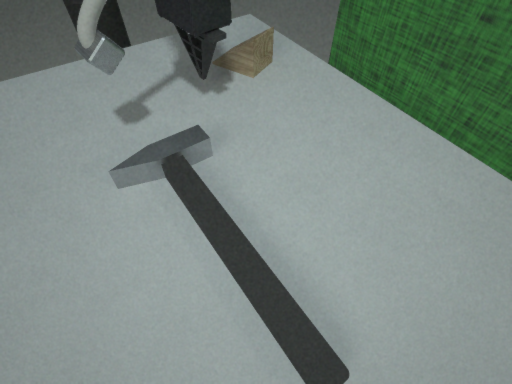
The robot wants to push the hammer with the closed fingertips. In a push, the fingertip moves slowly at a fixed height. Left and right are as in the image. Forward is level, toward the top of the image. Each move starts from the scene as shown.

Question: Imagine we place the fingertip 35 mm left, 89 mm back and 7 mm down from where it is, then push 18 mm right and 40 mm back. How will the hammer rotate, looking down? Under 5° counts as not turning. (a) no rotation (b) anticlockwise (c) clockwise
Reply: a

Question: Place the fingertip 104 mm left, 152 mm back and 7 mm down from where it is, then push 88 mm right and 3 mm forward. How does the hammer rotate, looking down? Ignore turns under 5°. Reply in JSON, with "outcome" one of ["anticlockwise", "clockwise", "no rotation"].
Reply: {"outcome": "anticlockwise"}

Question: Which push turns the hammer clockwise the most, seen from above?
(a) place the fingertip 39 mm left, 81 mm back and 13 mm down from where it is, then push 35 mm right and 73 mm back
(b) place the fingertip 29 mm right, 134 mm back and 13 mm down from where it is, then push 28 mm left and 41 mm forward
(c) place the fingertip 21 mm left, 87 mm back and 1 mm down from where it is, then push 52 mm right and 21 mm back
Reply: (c)

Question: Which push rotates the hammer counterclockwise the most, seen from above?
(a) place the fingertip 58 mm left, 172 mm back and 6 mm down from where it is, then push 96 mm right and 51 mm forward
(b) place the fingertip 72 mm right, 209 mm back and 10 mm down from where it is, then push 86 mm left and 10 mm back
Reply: (a)

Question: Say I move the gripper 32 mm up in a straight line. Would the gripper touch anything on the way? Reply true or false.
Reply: false
